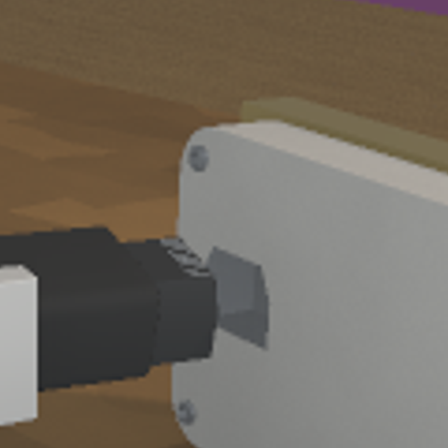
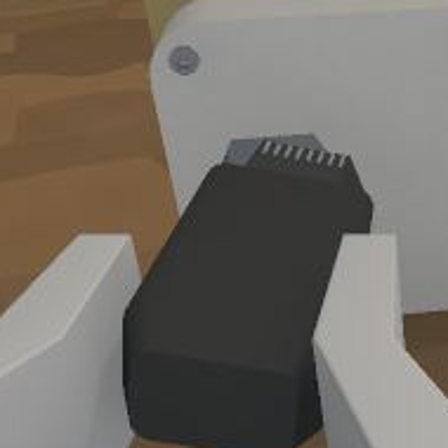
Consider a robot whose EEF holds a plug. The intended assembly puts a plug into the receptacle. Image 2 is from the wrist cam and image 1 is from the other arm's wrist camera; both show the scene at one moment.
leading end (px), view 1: (192, 292)
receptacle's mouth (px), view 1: (234, 295)
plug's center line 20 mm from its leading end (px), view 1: (71, 306)
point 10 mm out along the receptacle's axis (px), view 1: (183, 304)
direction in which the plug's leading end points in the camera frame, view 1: [0.89, -0.16, 0.44]
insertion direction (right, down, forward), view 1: [0.80, -0.20, 0.56]
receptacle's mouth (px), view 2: (278, 174)
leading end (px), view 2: (303, 185)
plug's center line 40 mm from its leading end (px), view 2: (234, 354)
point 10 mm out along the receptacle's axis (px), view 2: (274, 203)
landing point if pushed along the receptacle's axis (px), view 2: (306, 151)
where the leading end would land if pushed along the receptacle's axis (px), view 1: (254, 282)
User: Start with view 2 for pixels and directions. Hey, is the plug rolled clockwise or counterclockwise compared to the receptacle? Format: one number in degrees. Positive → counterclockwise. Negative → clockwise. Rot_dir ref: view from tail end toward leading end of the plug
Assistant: -13
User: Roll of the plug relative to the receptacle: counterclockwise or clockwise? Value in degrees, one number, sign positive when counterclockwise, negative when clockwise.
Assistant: -13
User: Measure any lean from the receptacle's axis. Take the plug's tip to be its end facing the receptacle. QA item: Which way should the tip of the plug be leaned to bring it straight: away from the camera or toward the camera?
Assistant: The tip should be leaned 3° away from the camera.
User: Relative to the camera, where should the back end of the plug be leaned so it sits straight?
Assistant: Toward the camera
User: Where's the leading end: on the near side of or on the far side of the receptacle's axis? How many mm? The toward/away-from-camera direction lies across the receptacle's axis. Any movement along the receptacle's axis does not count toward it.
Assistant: near side, 4.5 mm
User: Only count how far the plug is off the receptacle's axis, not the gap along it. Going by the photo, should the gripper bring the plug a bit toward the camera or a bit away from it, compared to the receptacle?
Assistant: A bit away from the camera, 4.5 mm.
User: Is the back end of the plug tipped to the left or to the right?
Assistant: left
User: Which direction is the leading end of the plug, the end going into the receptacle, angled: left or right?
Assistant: right
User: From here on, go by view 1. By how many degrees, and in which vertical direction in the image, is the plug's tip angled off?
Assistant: 3° down
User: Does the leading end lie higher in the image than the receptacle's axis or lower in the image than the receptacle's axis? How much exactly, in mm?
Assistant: higher, 1.6 mm
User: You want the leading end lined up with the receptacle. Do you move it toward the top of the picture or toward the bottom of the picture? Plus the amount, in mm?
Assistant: down, 1.6 mm
